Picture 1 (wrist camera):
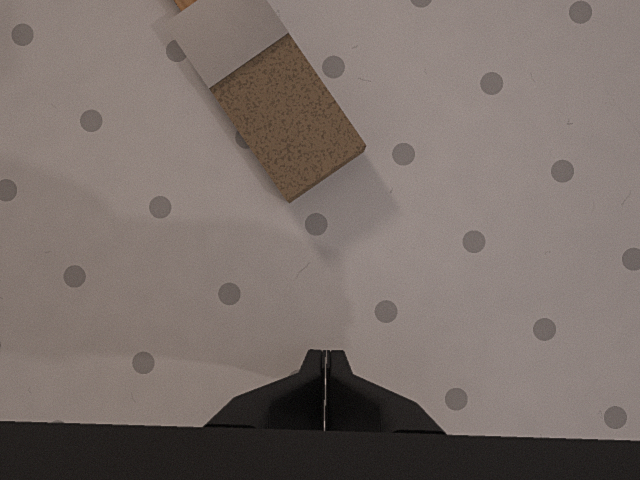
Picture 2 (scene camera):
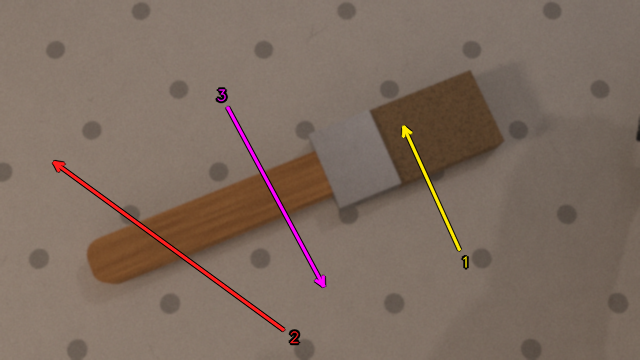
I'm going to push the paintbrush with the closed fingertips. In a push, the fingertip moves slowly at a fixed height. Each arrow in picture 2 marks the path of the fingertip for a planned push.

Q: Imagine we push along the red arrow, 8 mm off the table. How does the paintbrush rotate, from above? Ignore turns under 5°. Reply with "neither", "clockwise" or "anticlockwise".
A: clockwise
